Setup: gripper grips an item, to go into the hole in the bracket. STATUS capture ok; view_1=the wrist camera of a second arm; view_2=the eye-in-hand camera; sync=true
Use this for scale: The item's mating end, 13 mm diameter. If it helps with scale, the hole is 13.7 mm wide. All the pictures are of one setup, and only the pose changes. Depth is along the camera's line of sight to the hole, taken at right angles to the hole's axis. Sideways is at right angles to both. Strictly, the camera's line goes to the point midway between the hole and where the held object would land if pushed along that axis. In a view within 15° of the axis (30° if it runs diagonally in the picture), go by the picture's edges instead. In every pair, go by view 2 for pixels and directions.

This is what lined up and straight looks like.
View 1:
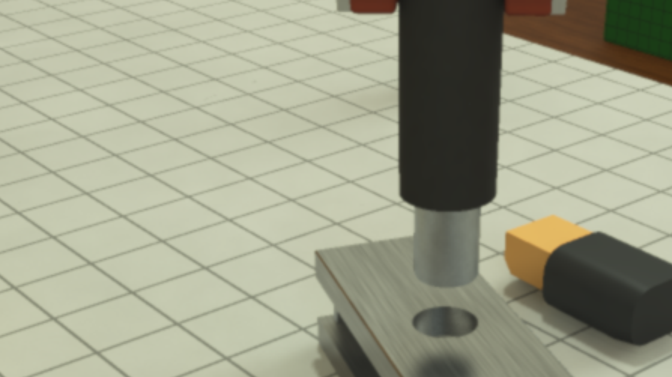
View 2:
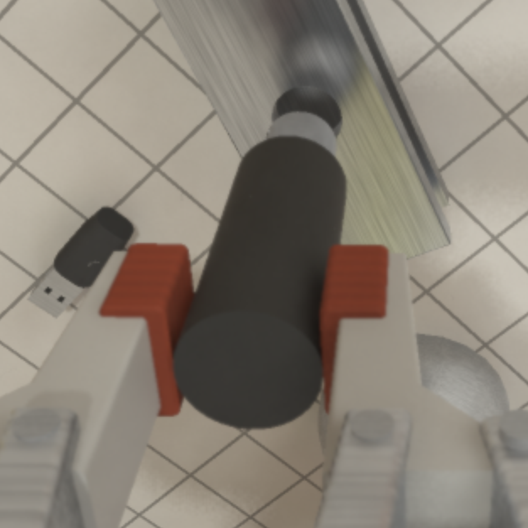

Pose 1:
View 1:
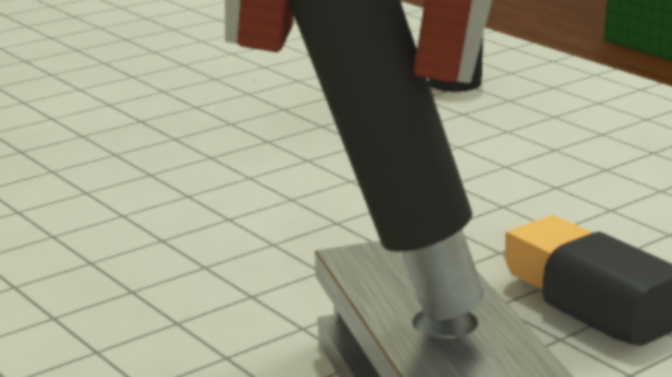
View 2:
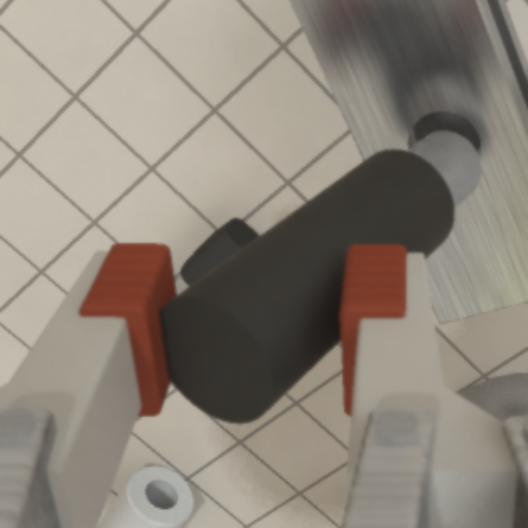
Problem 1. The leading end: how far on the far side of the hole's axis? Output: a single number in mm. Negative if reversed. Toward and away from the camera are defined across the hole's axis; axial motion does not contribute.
+1
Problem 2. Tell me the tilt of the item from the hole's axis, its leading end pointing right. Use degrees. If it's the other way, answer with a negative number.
+18.8
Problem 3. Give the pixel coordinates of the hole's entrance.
(444, 145)

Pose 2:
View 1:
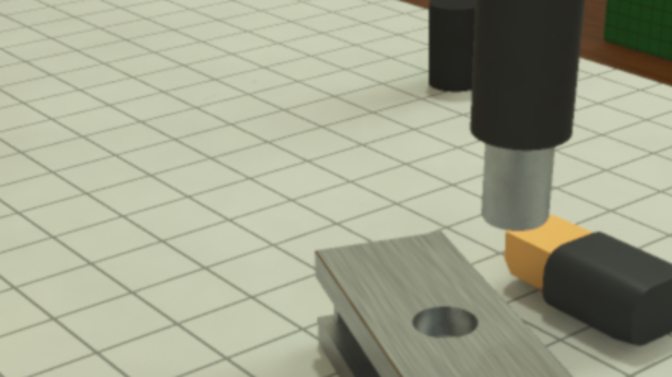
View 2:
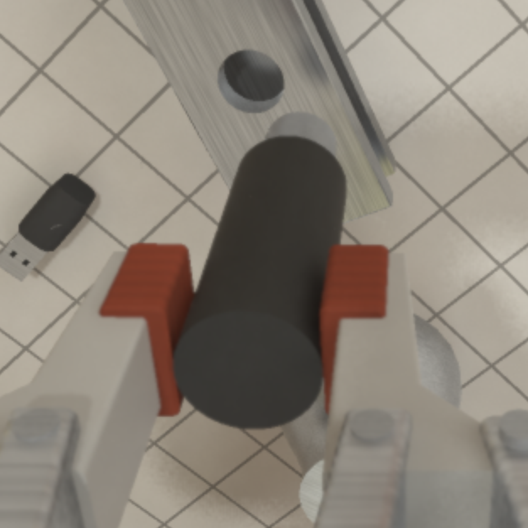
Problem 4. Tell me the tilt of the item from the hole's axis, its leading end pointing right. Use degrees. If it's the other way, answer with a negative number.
-1.6
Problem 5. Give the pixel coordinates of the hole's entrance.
(251, 82)

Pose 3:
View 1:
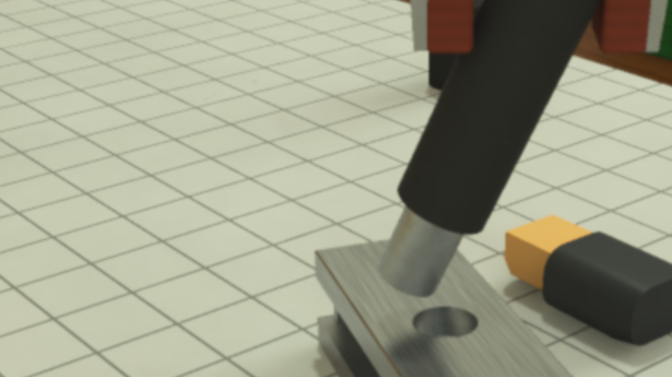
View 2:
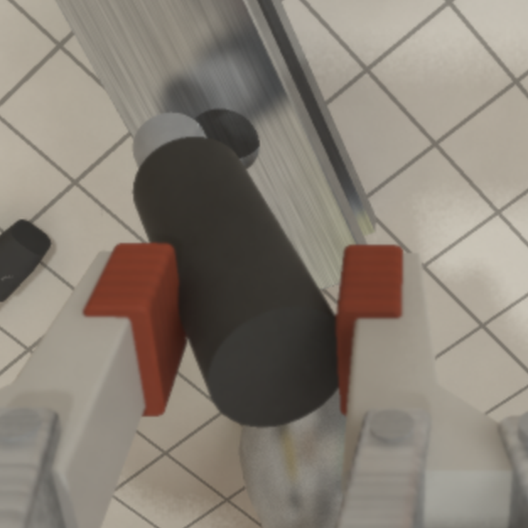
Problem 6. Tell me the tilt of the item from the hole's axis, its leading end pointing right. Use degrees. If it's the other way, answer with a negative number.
-21.4
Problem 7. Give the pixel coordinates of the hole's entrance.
(223, 142)

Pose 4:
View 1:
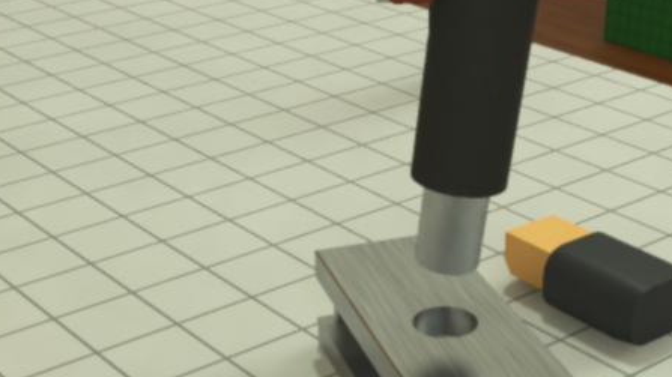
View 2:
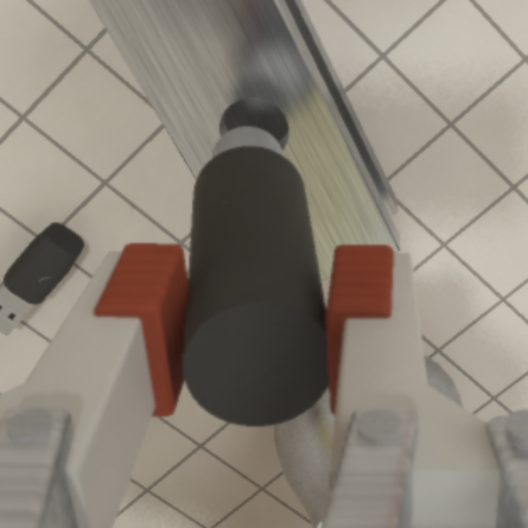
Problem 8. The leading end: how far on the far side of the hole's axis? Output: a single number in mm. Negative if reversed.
0
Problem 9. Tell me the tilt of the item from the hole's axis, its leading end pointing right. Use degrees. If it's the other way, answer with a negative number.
-5.9
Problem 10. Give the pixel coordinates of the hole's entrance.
(254, 130)

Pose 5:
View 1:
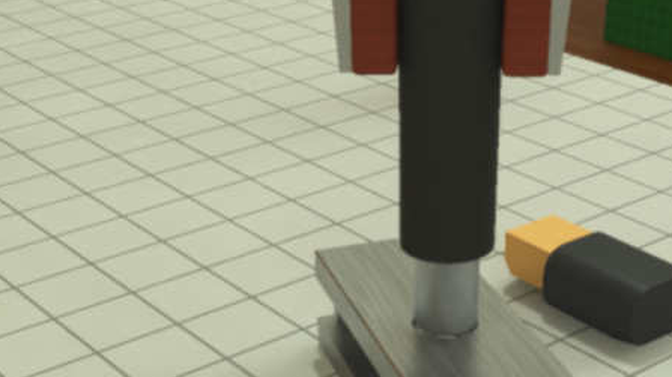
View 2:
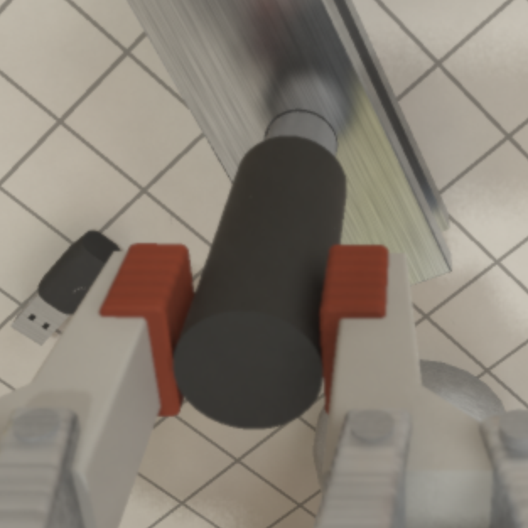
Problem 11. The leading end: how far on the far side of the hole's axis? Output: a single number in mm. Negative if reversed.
0
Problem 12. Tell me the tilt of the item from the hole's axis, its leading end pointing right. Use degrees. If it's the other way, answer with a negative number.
+0.2
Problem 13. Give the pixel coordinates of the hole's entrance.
(300, 143)
